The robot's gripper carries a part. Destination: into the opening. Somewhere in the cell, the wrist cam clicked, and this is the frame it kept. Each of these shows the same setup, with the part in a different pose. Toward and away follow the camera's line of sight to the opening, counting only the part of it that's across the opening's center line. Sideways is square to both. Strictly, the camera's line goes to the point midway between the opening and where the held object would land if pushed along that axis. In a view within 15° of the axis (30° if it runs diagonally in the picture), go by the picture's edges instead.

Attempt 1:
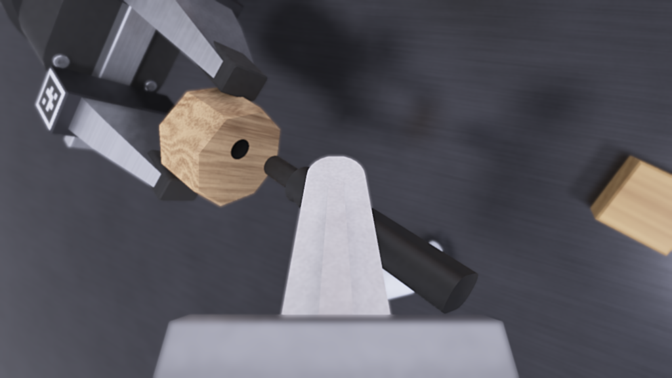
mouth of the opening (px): (240, 149)

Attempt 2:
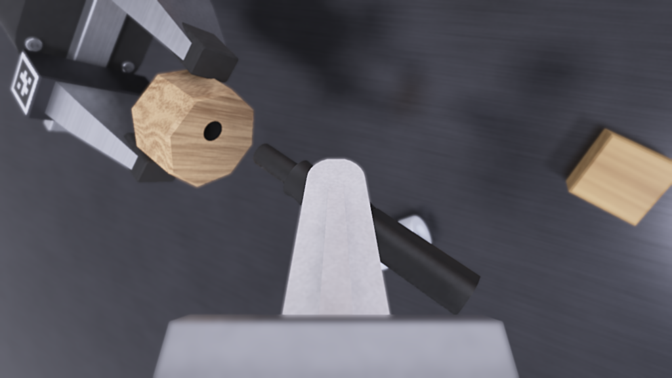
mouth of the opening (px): (212, 131)

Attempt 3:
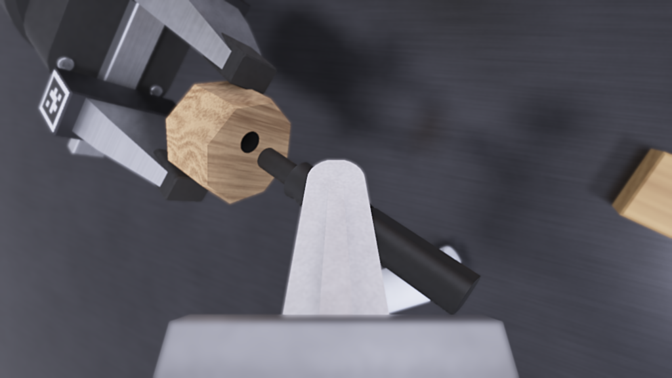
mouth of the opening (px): (250, 142)

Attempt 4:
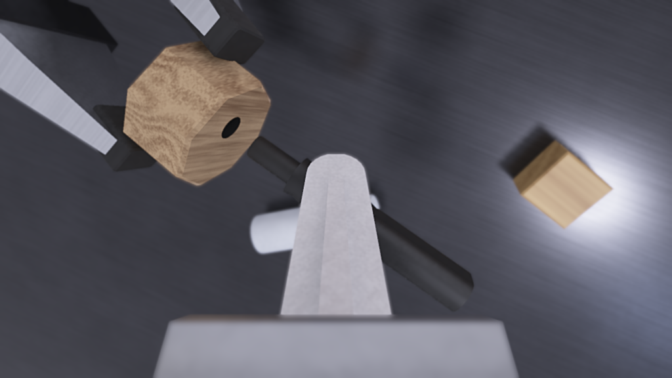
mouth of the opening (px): (231, 127)
